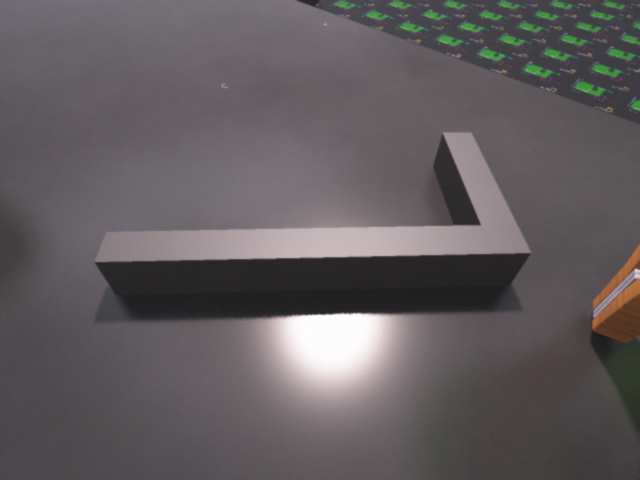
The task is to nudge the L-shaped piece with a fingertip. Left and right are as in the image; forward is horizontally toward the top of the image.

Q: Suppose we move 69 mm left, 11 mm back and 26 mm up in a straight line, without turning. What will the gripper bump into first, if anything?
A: Nothing
